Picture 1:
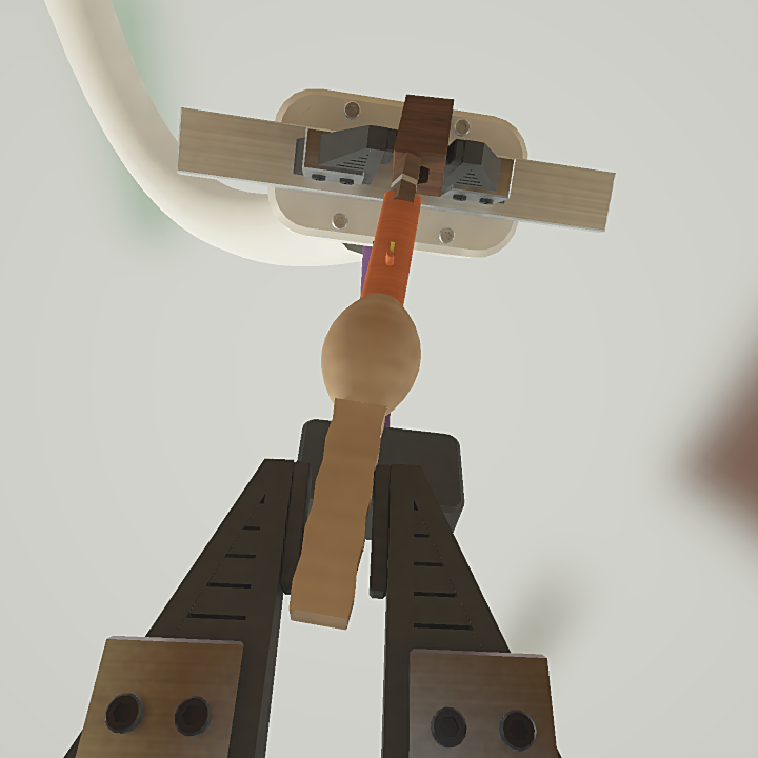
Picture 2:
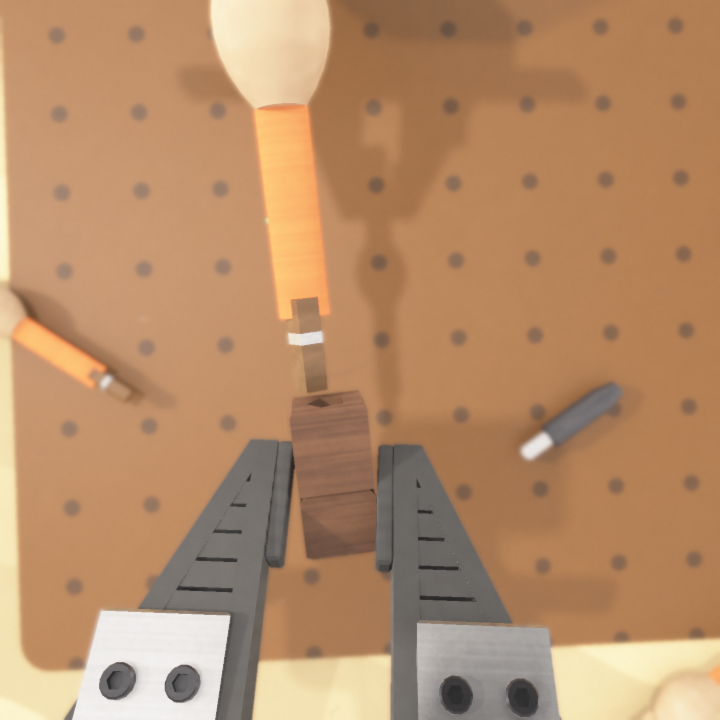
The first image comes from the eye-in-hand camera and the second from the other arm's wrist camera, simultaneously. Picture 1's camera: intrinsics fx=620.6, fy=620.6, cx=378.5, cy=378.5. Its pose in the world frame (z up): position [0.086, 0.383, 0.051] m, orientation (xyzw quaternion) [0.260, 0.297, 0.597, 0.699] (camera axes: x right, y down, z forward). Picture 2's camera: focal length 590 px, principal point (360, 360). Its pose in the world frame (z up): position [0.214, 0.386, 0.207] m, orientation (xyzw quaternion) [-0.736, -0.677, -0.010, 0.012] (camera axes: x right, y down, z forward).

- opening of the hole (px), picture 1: (417, 174)
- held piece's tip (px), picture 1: (409, 163)
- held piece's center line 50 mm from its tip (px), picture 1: (375, 335)
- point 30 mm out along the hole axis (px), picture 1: (400, 266)
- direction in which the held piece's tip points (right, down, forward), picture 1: [0.15, -0.80, 0.58]
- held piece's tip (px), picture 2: (313, 388)
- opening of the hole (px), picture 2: (326, 401)
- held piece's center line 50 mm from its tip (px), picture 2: (275, 57)
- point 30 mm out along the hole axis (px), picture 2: (304, 205)
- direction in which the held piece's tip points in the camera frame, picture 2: [0.10, 0.98, 0.19]
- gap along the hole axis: 1.4 mm
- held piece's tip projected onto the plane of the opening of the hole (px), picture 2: (314, 397)
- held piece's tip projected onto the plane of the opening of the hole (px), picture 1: (410, 159)
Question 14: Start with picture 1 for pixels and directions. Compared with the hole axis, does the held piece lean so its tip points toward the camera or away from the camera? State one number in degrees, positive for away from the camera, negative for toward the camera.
0
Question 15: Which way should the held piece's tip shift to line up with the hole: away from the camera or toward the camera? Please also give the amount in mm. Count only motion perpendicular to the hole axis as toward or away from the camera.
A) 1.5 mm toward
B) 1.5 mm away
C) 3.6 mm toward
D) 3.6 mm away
D
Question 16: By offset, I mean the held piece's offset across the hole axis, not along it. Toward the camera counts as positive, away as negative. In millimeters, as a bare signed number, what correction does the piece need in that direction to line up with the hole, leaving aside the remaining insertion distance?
-3.6
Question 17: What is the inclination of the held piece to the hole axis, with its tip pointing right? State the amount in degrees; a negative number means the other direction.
0
